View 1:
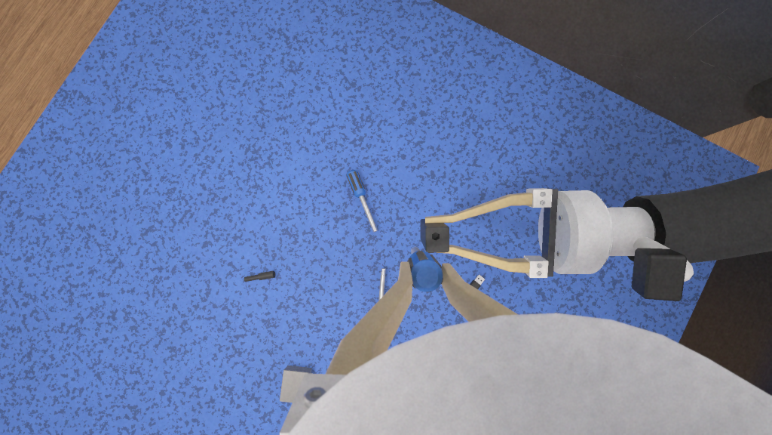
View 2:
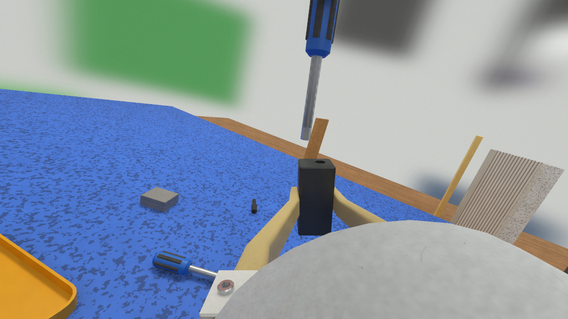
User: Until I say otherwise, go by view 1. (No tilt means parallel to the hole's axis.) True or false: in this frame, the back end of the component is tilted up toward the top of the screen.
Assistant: True
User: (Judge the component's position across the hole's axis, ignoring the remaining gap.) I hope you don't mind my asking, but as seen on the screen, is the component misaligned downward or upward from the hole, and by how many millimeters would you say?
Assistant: Downward, 10 mm
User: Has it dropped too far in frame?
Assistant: Yes
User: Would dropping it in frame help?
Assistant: No
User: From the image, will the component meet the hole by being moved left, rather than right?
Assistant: No
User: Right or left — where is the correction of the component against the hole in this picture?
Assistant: Right
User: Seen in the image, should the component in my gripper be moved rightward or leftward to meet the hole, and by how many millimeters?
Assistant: Rightward, 20 mm
